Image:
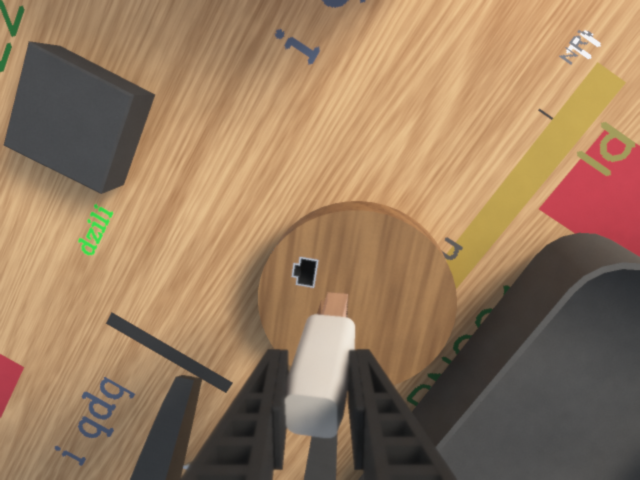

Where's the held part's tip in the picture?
[337, 307]
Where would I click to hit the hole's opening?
[306, 272]
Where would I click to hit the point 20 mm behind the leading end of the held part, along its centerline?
[328, 346]
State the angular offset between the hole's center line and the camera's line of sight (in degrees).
23
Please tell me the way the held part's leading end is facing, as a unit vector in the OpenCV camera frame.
[0.17, -0.45, 0.88]
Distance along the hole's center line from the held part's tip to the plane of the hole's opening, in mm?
45.7 mm
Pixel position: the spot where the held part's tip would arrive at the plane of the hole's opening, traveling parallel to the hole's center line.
[344, 259]
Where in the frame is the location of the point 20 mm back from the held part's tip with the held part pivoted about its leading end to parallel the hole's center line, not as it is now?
[333, 338]
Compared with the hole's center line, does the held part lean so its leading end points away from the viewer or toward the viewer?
Toward
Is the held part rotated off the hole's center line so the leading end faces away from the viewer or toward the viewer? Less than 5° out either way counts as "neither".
Toward
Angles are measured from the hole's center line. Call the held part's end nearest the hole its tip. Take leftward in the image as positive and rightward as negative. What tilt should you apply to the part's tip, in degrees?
3°
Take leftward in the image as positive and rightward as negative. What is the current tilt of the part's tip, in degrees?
-3°
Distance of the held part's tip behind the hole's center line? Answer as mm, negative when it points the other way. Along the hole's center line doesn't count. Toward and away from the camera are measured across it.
-9.6
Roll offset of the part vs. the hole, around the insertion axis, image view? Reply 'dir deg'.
ccw 8
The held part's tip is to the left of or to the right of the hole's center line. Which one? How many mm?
14.1 mm right
